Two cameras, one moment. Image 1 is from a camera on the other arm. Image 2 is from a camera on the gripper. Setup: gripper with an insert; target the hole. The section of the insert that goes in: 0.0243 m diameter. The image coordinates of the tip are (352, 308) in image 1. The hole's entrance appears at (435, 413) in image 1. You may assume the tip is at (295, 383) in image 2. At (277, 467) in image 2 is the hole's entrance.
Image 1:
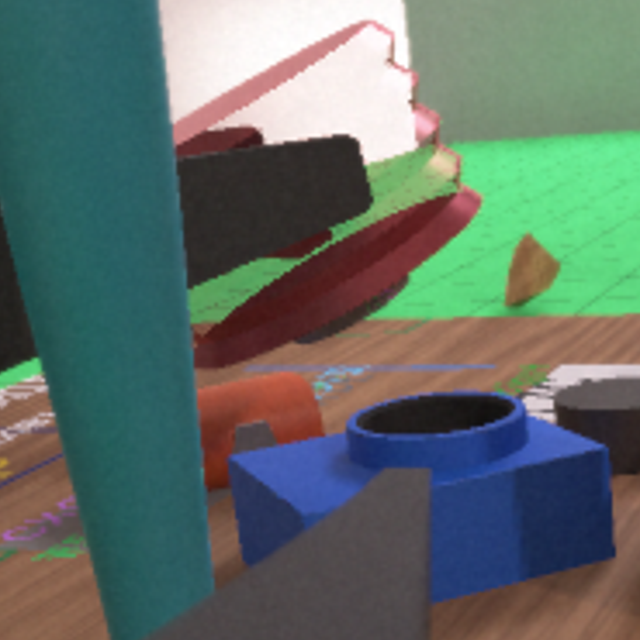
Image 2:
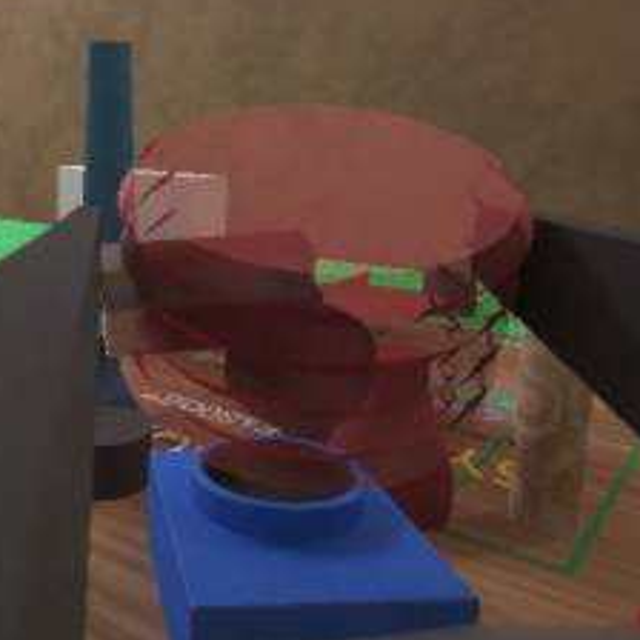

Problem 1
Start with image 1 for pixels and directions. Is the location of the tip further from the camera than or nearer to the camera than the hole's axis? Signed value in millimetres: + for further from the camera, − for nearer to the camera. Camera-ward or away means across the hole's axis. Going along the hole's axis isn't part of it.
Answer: -3.5
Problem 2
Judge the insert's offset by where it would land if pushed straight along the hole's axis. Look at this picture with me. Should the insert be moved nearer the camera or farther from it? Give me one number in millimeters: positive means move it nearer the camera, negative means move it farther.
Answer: -3.5 mm
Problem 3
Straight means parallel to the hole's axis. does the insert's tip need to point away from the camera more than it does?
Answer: no
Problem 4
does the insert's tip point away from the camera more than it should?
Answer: yes
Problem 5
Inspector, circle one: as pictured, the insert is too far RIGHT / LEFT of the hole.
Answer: Left
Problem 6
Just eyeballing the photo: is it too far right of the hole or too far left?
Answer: It's too far left.
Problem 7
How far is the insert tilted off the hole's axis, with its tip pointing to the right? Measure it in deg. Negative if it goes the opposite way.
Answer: +23
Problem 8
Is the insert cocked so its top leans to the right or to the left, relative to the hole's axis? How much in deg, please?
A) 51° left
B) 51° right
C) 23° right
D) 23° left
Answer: D
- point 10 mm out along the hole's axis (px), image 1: (430, 359)
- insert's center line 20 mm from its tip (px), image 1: (293, 208)
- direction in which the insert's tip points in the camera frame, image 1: [0.48, 0.80, 0.37]
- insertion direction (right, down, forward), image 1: [0.10, 0.94, 0.32]
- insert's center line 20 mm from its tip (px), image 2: (305, 287)
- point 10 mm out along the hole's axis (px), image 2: (279, 417)
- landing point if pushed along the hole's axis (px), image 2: (290, 500)
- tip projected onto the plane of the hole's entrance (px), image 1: (365, 425)
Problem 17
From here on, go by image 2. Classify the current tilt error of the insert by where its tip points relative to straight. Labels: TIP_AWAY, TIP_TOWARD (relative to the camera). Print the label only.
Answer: TIP_AWAY
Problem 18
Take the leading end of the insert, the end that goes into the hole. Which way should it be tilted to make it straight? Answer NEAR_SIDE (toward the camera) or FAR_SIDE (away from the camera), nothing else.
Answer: NEAR_SIDE
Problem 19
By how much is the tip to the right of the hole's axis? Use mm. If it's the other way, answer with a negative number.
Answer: +2.6
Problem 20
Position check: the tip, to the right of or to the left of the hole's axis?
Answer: right
